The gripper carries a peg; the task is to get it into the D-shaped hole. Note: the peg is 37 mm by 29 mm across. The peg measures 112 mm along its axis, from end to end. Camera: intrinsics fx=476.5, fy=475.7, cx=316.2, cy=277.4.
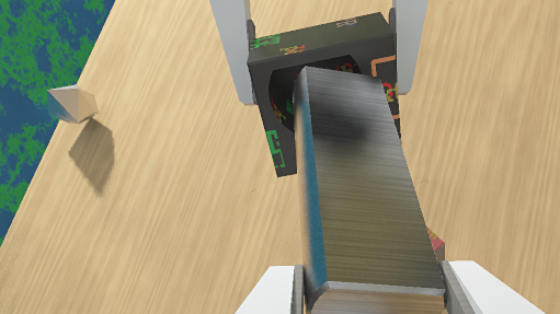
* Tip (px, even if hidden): [337, 95]
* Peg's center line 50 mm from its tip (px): [350, 168]
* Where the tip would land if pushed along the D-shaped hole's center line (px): [335, 86]
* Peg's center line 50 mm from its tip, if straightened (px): [348, 148]
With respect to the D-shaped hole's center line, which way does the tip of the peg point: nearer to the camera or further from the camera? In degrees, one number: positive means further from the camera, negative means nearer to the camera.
-9
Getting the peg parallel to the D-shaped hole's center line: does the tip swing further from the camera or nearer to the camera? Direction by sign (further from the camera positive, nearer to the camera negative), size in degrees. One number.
9
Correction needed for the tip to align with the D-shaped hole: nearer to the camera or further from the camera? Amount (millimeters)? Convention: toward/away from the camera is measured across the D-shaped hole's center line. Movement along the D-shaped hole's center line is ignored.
Further, 1 mm
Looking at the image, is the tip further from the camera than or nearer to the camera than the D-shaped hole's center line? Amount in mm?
Nearer, 1 mm
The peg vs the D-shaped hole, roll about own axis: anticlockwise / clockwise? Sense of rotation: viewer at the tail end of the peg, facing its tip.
Clockwise
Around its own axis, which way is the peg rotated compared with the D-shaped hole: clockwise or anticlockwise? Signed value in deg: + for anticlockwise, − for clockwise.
-20
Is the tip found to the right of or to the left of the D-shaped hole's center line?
Right
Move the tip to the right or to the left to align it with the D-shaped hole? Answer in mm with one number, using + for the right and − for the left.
-8
